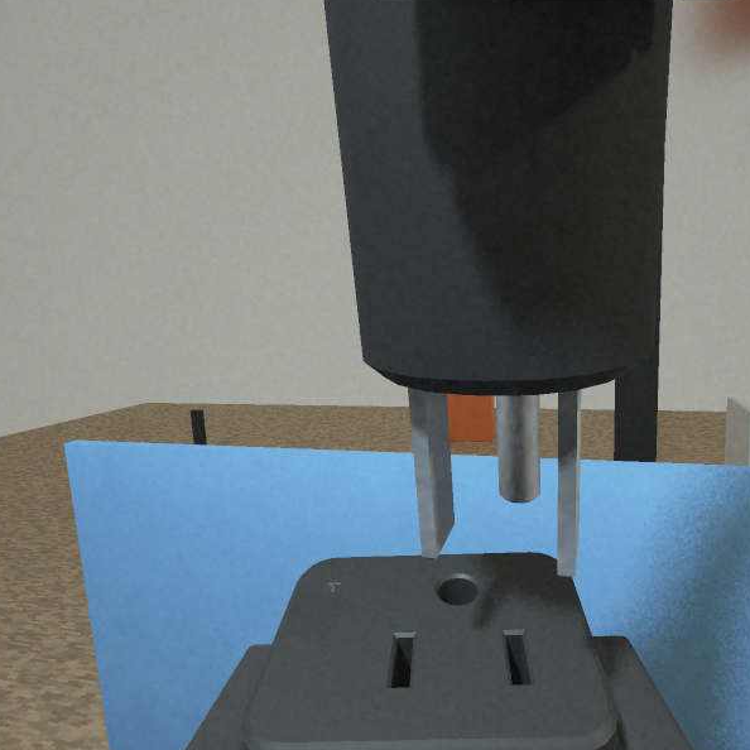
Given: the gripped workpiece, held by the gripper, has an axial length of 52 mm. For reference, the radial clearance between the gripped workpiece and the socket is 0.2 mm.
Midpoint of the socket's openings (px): (458, 622)
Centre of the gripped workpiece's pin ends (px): (510, 522)
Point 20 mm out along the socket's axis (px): (453, 472)
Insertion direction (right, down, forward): [0.04, 0.95, 0.32]
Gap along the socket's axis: 15.1 mm
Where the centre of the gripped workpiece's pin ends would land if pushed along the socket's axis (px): (510, 635)
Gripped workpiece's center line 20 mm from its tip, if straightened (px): (511, 337)
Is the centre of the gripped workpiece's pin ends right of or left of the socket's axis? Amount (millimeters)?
6.0 mm right
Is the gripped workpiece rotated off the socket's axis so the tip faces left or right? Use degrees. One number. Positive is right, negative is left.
1
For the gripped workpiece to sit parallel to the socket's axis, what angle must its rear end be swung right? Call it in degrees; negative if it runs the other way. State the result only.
1
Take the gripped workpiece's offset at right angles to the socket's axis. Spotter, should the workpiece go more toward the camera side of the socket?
No
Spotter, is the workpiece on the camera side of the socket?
Yes
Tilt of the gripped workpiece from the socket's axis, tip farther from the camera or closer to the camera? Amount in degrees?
2° closer
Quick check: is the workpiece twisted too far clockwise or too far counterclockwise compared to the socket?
clockwise
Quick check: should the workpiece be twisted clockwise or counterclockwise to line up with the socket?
counterclockwise
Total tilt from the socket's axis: 2°
